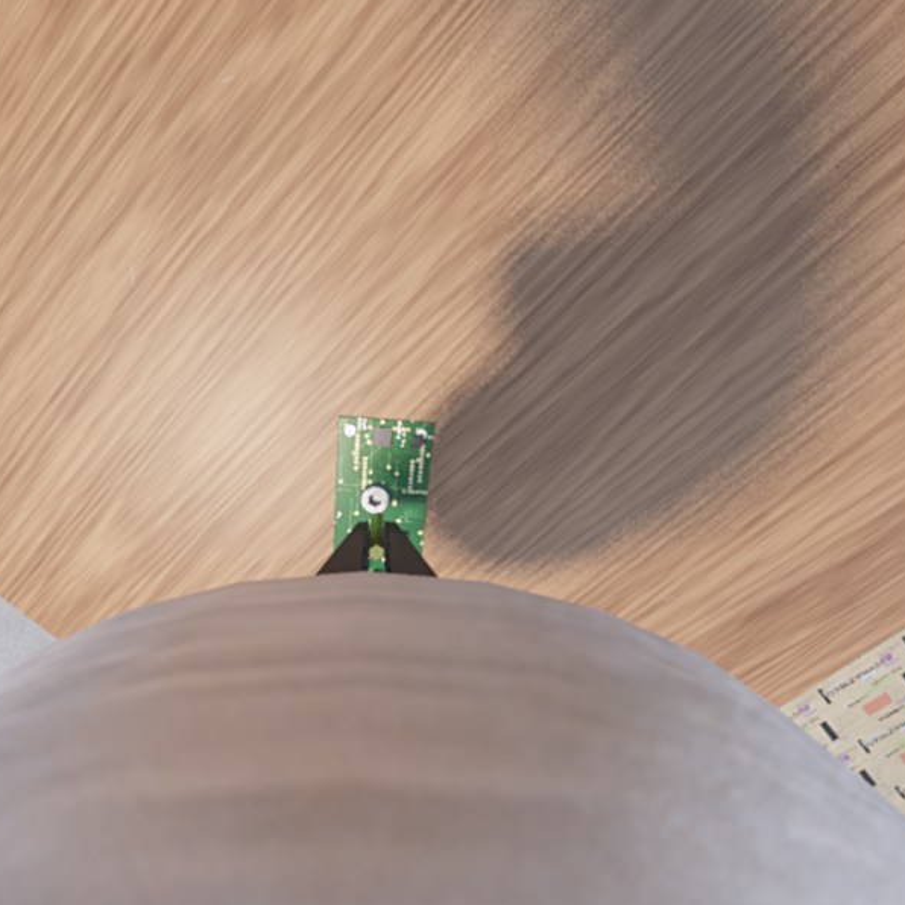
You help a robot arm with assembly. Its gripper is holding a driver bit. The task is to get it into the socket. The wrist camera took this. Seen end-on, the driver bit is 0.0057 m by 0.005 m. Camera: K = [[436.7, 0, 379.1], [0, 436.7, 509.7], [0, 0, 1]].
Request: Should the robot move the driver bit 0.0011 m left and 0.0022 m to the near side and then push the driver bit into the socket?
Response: No. Roll the driver bit 4° clockwise, as seen from its rear end. Then make that move, and slide it straight in.
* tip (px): (377, 518)
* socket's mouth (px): (374, 500)
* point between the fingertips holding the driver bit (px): (377, 531)
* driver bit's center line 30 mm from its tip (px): (376, 545)
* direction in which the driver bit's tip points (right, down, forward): [0.00, -0.29, 0.96]
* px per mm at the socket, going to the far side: 2.2
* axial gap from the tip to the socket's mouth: 0.0183 m
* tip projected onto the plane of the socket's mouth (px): (377, 505)
